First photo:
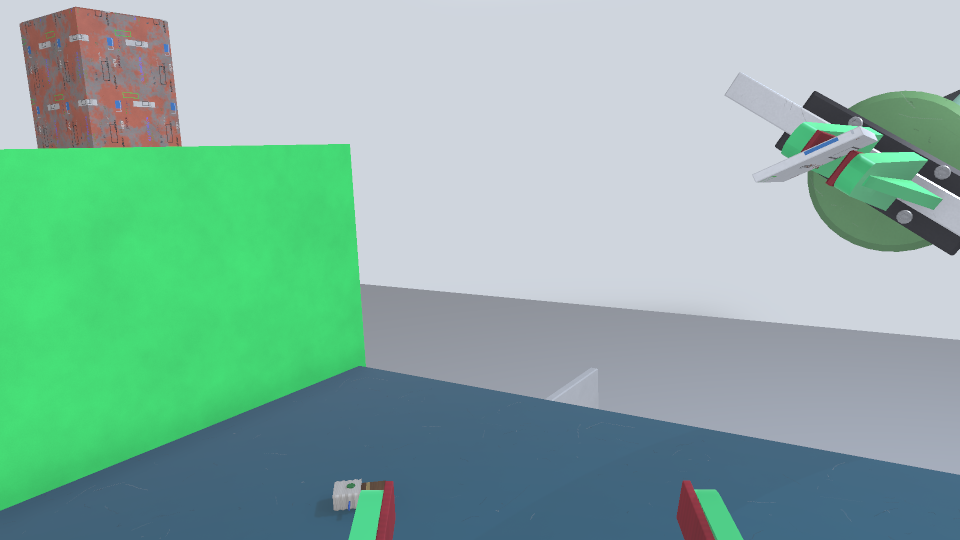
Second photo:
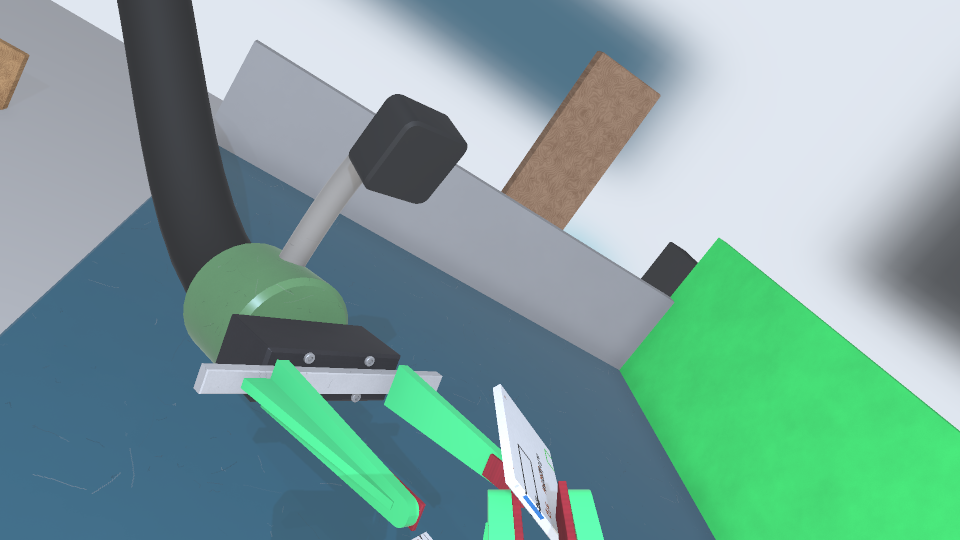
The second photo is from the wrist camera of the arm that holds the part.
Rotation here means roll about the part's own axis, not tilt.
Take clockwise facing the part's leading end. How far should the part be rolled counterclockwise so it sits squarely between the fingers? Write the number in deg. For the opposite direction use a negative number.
+32
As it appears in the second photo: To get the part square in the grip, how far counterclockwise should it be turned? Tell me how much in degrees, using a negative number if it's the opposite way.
-32
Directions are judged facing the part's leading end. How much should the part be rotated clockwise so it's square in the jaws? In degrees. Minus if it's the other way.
-32
